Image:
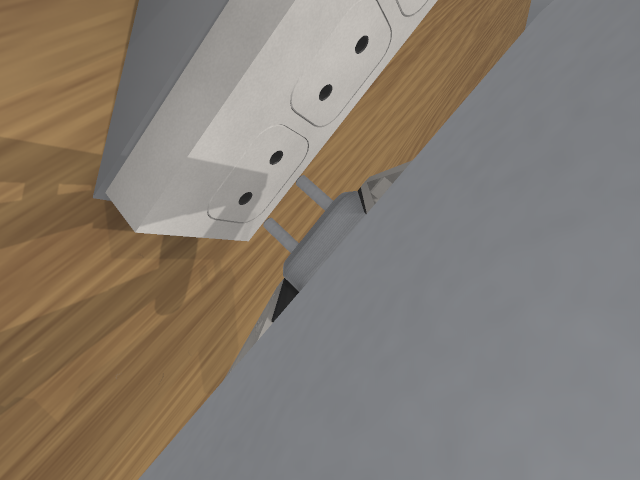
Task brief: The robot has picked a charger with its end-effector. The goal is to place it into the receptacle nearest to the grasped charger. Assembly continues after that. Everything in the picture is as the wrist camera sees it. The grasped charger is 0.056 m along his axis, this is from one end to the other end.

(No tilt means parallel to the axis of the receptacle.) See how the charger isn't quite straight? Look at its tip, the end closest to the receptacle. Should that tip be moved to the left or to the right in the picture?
Right

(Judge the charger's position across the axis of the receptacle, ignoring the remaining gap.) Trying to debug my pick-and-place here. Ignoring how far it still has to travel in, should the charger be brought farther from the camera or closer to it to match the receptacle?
Farther

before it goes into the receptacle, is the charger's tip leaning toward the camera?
yes

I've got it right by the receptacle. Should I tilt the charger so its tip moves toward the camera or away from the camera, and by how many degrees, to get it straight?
Tip away from the camera, 7°

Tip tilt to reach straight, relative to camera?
7° away from the camera.
